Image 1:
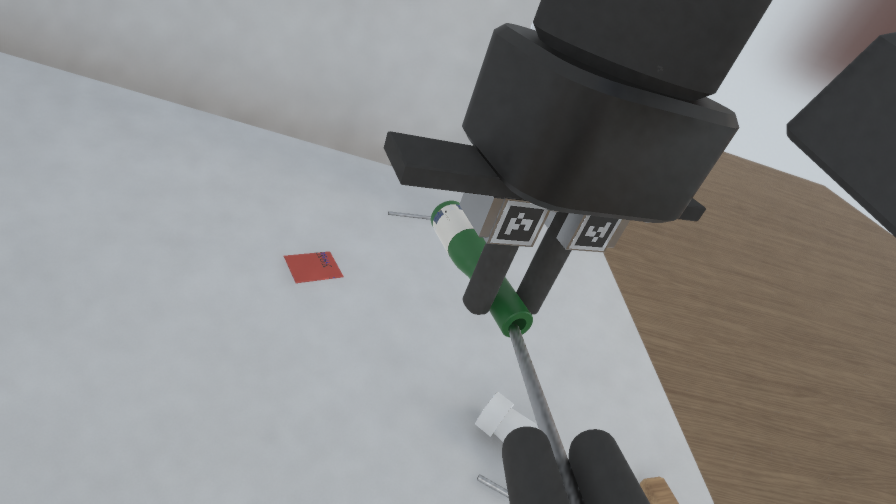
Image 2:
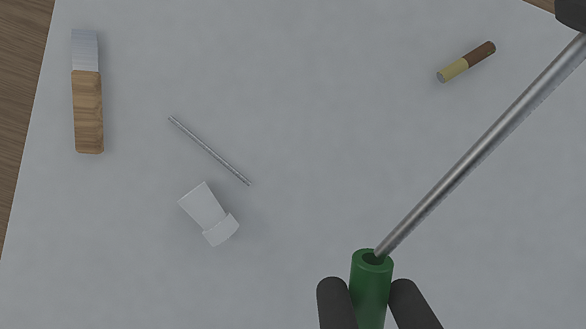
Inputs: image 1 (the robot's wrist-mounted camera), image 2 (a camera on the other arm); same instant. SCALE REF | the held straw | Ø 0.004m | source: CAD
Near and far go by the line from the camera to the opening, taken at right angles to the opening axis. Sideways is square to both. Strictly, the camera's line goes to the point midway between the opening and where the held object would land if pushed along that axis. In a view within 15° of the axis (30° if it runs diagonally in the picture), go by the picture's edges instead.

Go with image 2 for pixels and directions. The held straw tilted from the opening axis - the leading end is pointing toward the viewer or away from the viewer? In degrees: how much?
Away, 9°

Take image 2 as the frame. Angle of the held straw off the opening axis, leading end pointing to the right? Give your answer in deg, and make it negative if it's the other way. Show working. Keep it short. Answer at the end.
Leading end at (379, 254)
50 mm back along its center line: (511, 118)
If it were straight, that would be at (404, 83)
The difference has a component of 107.7 px to the right
At about 4.68 px/mm, that's 107.7 / 4.68 = 23.0 mm
Its rear end leans asin(23.0 / 50) = 27° that way, so its leading end points to the left
Answer: -27

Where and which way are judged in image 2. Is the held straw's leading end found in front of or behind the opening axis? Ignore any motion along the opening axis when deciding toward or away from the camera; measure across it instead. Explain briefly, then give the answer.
Image 2: leading end at (379, 254), opening at (372, 258)
Image 1: leading end at (513, 329), opening at (518, 325)
Let g be the gap along the axis, d the offset away from image 2's camera, and s the offset to the right in image 2
s ≈ 1.7 mm
In image 2 it looks 1.7 mm out along the axis: 0.85 g + 0.53 d - 0.01 s = 1.7
In image 1 it looks -2.0 mm across the axis (right is positive): -0.89 d - 0.45 s = -2.0
Solving: g = 1.2 mm, d = 1.4 mm
Answer: Behind

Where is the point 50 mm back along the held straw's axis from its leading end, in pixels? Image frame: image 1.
(540, 407)

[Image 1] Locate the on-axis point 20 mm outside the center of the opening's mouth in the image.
(544, 367)

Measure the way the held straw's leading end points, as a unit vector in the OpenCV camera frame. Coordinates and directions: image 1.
[0.00, -0.23, 0.97]

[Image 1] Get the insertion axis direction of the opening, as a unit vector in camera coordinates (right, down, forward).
[-0.32, -0.55, 0.77]

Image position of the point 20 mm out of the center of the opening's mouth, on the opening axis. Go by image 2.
(381, 197)

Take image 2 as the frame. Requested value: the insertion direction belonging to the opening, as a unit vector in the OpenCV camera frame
[-0.04, 0.96, 0.29]

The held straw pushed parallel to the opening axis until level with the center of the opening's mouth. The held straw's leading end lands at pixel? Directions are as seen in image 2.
(378, 257)

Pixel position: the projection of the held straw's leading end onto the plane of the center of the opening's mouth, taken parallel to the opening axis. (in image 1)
(512, 327)

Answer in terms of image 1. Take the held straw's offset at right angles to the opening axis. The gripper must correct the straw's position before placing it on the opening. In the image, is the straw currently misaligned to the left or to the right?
To the left

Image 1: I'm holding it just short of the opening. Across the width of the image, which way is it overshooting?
To the left.
